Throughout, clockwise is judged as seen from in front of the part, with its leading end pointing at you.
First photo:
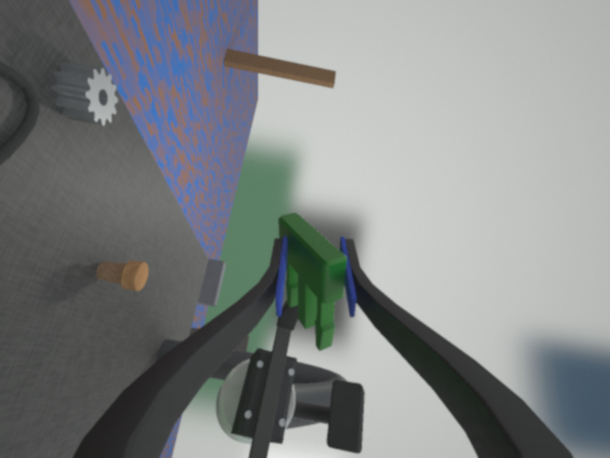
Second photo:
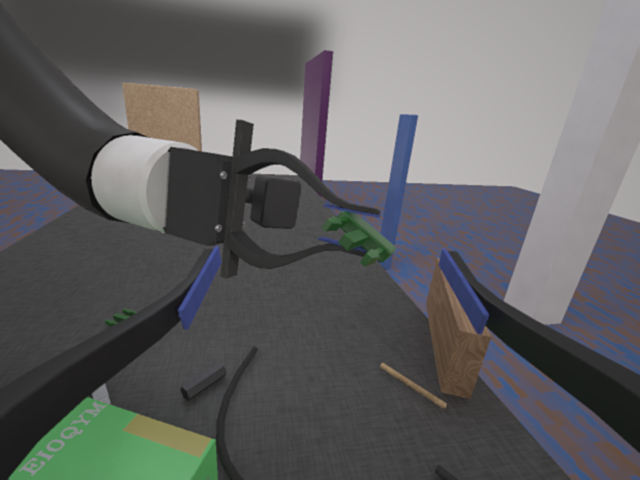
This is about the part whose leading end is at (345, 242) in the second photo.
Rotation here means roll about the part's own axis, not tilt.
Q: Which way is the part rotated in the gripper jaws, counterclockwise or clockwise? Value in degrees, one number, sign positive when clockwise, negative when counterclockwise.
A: 28
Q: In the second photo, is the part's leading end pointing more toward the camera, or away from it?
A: toward
